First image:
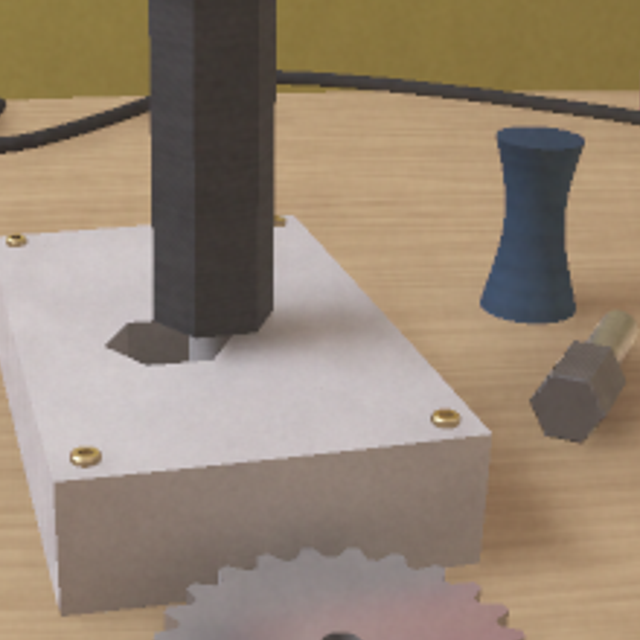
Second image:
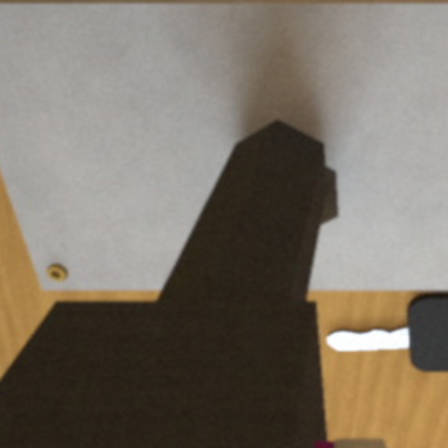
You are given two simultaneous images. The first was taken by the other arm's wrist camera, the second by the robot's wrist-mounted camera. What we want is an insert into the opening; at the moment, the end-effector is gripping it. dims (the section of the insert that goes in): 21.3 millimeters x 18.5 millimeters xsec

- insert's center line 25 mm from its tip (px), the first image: (213, 177)
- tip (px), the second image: (282, 167)
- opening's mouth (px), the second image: (293, 194)
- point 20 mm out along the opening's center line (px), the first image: (167, 231)
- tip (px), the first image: (213, 315)
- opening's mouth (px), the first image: (169, 340)
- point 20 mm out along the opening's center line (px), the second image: (280, 241)
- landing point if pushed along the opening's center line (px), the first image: (213, 334)
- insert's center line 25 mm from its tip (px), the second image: (262, 226)
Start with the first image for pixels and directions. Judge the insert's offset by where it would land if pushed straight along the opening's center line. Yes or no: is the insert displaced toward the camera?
No
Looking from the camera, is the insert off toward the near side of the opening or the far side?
Far side
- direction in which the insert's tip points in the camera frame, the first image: [0.01, 0.93, 0.37]
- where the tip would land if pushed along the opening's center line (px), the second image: (284, 160)
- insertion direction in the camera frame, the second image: [0.00, -0.54, 0.84]
